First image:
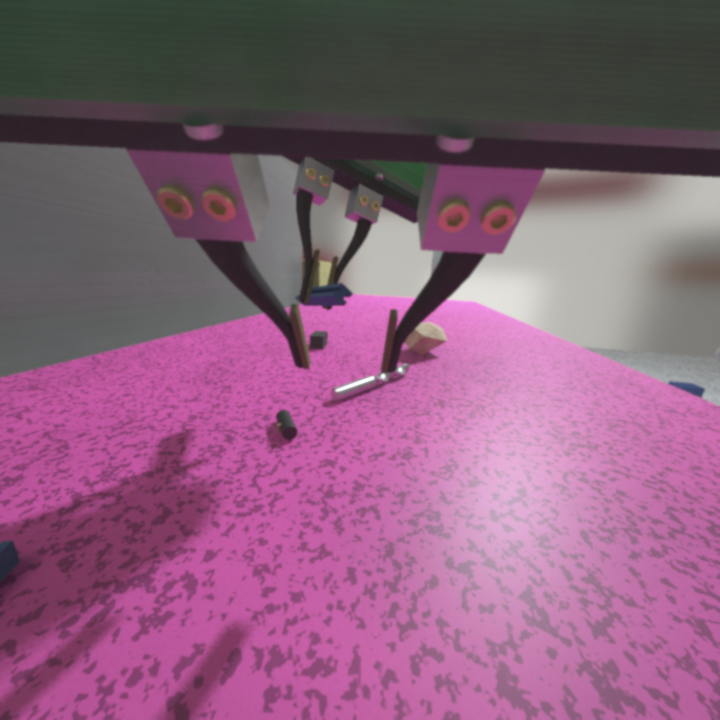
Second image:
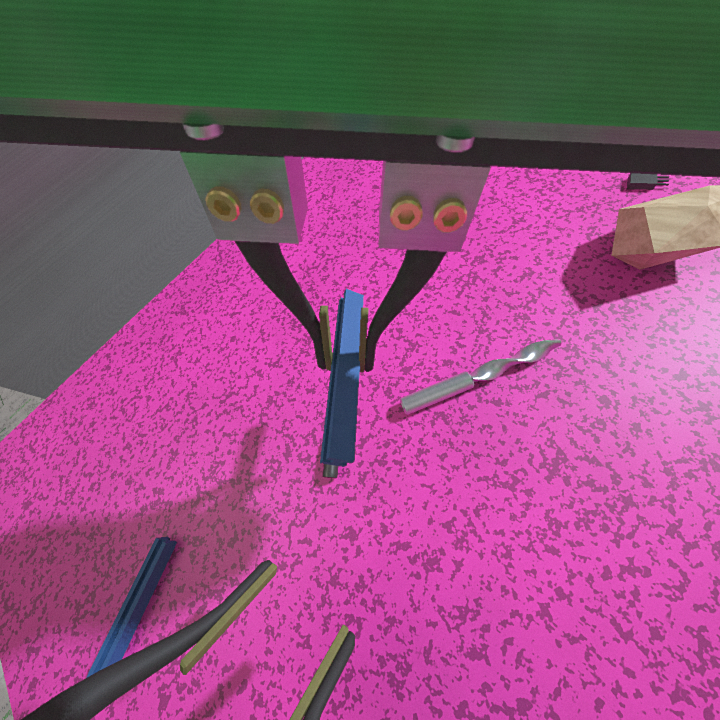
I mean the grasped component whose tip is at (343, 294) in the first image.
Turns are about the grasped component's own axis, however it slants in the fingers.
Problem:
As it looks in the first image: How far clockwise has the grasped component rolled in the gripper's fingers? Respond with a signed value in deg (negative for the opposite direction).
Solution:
24.6
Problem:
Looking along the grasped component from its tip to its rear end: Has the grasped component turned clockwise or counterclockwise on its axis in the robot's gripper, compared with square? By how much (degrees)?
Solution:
clockwise, 24.6°
